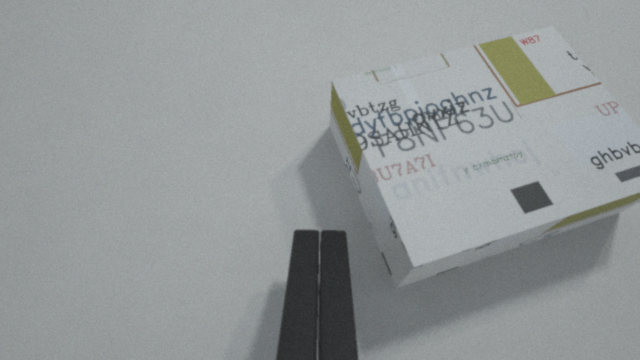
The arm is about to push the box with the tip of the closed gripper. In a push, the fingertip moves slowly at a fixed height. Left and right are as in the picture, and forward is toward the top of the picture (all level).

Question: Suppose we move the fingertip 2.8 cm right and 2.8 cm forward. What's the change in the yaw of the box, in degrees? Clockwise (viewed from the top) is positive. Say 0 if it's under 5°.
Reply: 11

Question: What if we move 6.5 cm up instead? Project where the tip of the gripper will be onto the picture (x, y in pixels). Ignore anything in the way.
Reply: (323, 60)

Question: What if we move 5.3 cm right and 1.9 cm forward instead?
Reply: (508, 182)
